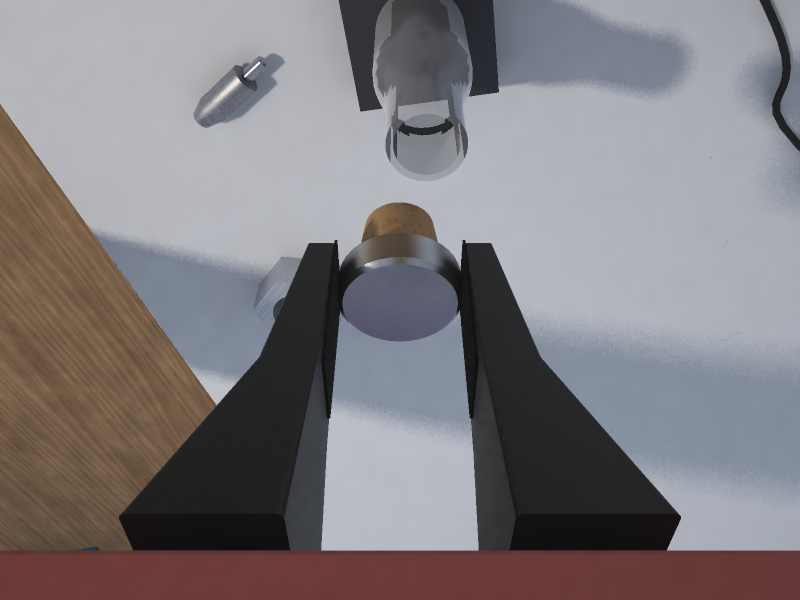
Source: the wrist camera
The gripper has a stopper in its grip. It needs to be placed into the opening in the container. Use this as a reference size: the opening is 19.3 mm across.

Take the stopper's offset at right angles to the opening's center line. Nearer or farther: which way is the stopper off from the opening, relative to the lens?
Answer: Nearer

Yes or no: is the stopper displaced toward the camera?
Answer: Yes

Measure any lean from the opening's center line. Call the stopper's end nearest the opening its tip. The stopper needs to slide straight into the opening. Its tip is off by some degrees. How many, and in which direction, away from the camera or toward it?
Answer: 8 degrees, toward the camera.

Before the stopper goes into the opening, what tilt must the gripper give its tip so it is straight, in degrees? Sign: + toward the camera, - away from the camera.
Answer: -8°

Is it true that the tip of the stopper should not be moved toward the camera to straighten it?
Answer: Yes

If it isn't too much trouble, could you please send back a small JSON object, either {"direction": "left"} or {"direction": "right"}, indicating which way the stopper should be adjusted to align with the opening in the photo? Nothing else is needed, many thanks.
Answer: {"direction": "right"}

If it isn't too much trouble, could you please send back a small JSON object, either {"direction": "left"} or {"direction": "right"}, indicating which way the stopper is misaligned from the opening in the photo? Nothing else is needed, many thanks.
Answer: {"direction": "left"}
